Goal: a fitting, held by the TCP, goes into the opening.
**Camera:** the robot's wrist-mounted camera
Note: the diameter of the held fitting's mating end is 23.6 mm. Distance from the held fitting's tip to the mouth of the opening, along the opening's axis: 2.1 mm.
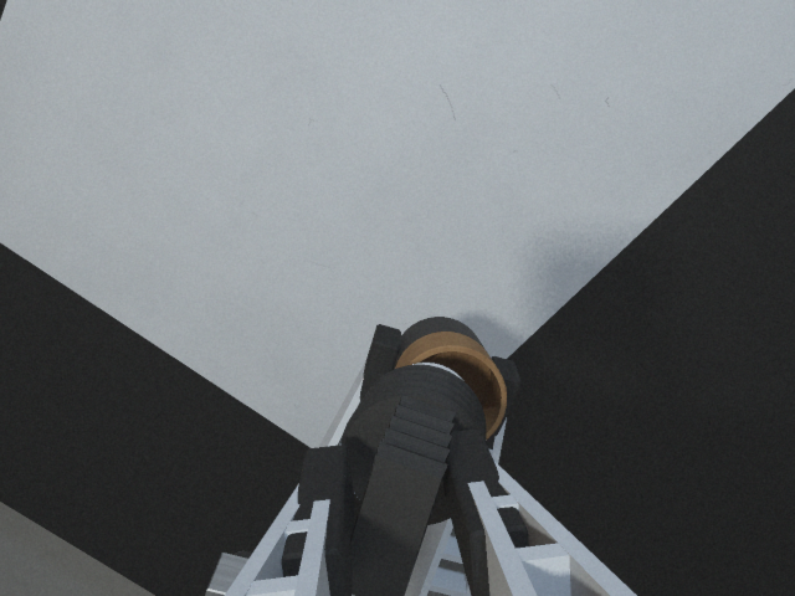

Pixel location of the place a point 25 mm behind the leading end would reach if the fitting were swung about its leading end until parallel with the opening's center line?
(436, 447)
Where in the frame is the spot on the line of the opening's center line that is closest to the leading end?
(451, 403)
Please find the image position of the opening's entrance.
(450, 400)
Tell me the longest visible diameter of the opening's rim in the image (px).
102
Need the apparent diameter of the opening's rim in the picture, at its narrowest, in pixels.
96
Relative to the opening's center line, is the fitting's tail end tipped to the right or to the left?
left
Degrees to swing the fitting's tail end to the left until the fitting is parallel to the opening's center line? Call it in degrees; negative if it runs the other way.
-9
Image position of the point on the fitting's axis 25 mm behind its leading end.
(415, 444)
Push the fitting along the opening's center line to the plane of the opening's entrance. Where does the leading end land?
(427, 402)
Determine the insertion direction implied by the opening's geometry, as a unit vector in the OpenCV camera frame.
[-0.02, -0.18, 0.98]
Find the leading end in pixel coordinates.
(427, 405)
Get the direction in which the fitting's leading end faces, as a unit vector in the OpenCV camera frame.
[0.16, -0.15, 0.98]
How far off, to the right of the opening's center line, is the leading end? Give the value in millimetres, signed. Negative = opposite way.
-6
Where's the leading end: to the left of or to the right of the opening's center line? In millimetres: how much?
6 mm left
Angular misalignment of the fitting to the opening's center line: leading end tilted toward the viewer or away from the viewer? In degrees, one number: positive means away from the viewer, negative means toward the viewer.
4
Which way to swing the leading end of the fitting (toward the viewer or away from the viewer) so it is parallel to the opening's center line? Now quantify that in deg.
4° toward
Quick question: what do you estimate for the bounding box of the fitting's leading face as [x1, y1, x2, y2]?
[385, 363, 471, 446]
